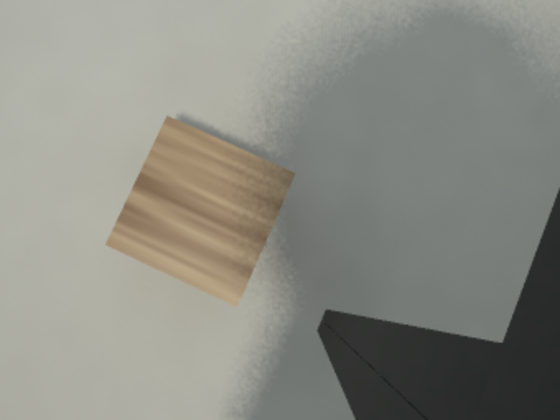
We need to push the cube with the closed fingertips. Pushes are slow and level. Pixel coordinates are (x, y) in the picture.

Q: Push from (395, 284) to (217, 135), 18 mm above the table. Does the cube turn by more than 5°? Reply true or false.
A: true
